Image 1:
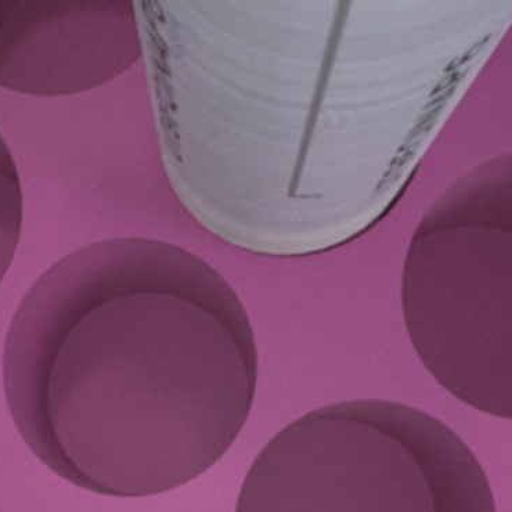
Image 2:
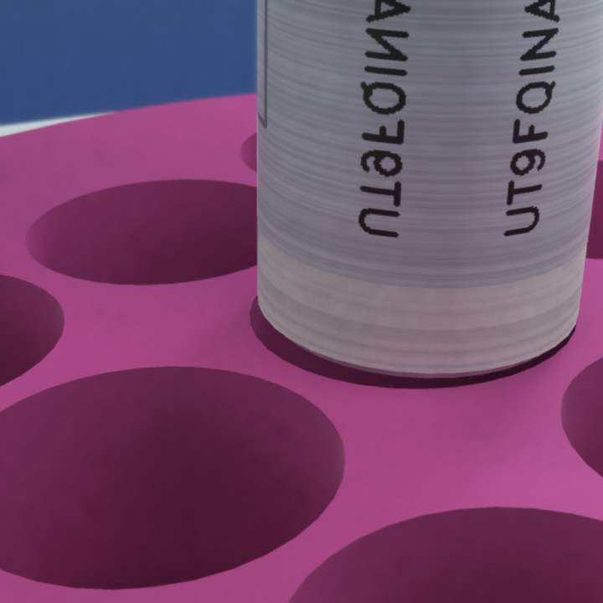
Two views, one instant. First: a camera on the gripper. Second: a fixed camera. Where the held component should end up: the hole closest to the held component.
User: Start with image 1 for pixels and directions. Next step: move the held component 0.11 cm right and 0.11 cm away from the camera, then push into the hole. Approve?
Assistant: Not yet. Tilt the held component's upper end 3 deg away from the camera, pivoting on its bottom. Then make that move, and push it straight in.
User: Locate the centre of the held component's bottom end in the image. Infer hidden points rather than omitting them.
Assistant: (287, 122)
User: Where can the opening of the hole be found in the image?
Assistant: (292, 121)
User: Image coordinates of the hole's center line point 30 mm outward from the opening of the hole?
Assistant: (310, 37)
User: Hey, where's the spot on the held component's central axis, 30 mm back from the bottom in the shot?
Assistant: (303, 45)
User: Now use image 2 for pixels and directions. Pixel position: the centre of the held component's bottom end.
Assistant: (415, 305)
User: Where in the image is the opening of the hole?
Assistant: (411, 308)
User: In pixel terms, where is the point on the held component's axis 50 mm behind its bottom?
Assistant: (432, 37)
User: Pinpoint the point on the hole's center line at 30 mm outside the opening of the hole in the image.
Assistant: (412, 155)
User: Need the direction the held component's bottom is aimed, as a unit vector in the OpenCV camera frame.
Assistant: [-0.01, 0.90, 0.44]
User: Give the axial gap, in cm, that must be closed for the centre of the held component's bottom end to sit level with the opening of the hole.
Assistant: 0.14 cm
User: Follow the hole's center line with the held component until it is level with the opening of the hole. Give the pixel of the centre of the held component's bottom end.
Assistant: (415, 312)
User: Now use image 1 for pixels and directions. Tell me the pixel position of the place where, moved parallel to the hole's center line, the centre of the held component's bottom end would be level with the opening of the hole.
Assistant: (286, 125)
